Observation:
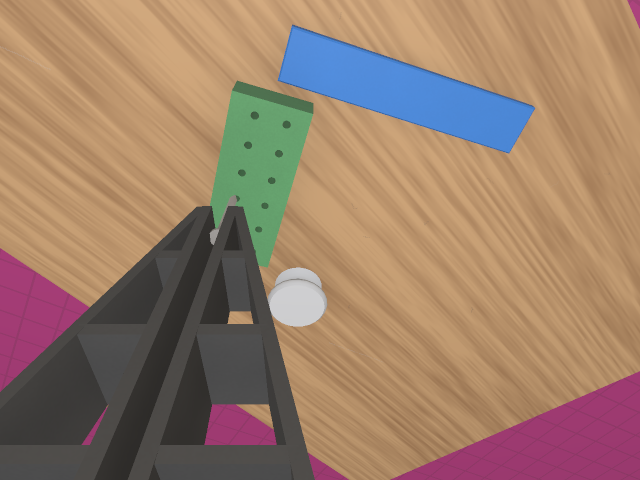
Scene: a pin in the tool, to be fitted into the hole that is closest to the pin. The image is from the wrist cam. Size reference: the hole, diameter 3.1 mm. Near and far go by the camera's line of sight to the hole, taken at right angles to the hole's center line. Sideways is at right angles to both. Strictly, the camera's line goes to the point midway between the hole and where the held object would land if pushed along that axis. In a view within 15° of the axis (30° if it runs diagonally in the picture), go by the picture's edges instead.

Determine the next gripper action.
Tilt the pin's rear end 5° to the far side, pivoting on its tip. Then guide it straight in.
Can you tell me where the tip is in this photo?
(234, 195)
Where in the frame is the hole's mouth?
(241, 172)
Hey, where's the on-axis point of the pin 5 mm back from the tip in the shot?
(232, 200)
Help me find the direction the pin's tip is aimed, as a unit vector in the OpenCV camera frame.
[0.00, -0.48, 0.88]
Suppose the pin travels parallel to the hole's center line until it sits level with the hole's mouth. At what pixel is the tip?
(241, 173)
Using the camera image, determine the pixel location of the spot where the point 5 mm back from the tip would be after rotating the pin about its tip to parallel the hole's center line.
(232, 202)
